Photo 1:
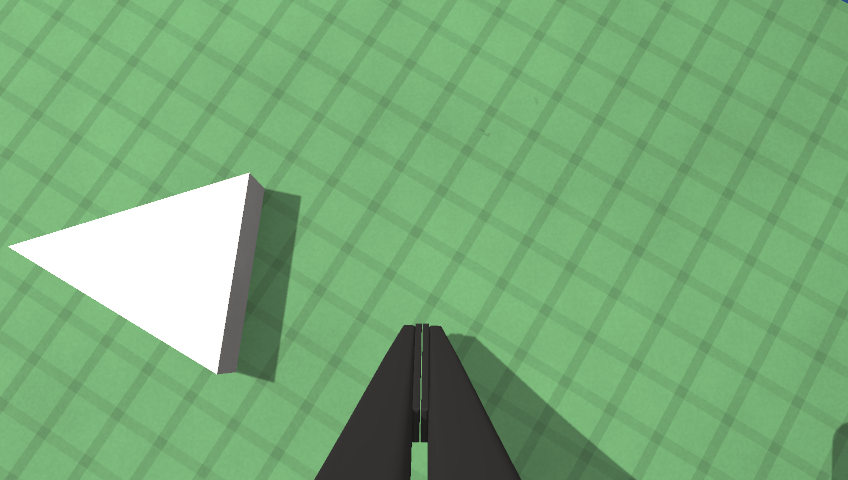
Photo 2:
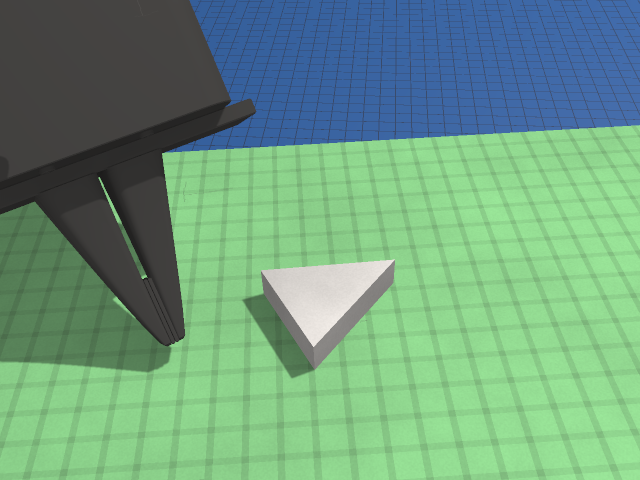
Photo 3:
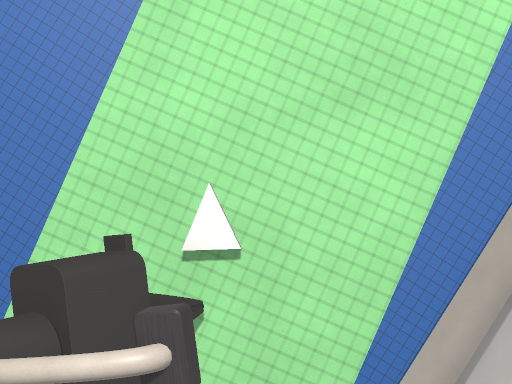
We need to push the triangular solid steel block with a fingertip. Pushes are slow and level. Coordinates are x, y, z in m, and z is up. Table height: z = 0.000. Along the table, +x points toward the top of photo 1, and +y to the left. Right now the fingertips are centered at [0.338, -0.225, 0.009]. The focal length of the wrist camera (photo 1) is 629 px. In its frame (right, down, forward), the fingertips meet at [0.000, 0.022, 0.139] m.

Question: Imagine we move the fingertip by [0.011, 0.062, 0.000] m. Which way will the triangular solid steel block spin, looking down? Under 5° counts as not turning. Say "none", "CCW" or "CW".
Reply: CW

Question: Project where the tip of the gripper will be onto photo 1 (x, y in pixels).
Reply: [143, 287]
